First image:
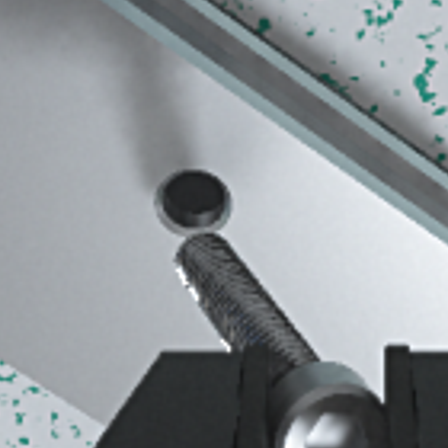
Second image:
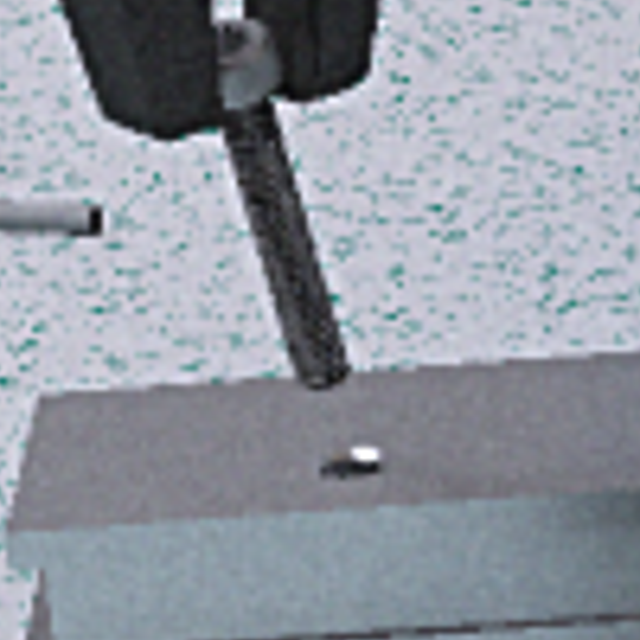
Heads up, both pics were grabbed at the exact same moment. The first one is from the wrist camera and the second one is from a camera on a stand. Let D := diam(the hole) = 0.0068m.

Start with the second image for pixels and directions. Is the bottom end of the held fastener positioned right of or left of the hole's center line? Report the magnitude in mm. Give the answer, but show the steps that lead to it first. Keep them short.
Leading end at [324, 376], hole at [349, 463]
Gap along the axis ≈ 9.9 mm
Pushed straight in, it lands at [332, 466]
Its miss has a component of 17.8 px left
Scale that way ≈ 9.65 px/mm
Offset = 17.8 / 9.65 = 1.8 mm
Answer: 1.8 mm left

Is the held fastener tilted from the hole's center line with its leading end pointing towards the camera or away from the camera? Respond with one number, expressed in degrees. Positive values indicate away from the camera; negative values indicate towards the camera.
18

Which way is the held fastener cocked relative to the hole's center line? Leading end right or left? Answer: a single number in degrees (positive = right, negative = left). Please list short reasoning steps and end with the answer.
Leading end at [324, 376]
30 mm back along its center line: [254, 143]
If it were straight, that would be at [299, 95]
The difference has a component of 48.5 px left
At about 10.09 px/mm, that's 48.5 / 10.09 = 4.8 mm
Its rear end leans asin(4.8 / 30) = 9° that way, so its leading end points right
Answer: 9

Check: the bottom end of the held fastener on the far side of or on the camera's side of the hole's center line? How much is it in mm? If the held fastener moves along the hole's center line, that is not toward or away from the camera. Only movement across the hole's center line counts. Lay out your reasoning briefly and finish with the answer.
The second image: leading end at [324, 376], hole at [349, 463]
The first image: leading end at [203, 257], hole at [193, 204]
Let g be the gap along the axis, d the offset away from the second image's camera, and s the offset to the right in the second image
s ≈ -1.8 mm
In the second image it looks 9.1 mm out along the axis: 0.93 g + 0.36 d = 9.1
In the first image it looks 5.1 mm out along the axis: 0.47 g + 0.79 d - 0.38 s = 5.1
Solving: g = 9.9 mm, d = -0.3 mm
Answer: 0.3 mm to the camera's side
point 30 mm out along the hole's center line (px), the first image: [167, 364]
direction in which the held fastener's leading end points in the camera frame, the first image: [-0.31, -0.20, 0.93]
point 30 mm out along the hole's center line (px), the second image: [326, 187]
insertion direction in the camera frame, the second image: [0.08, 0.94, 0.34]
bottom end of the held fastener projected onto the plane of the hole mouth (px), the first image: [209, 210]
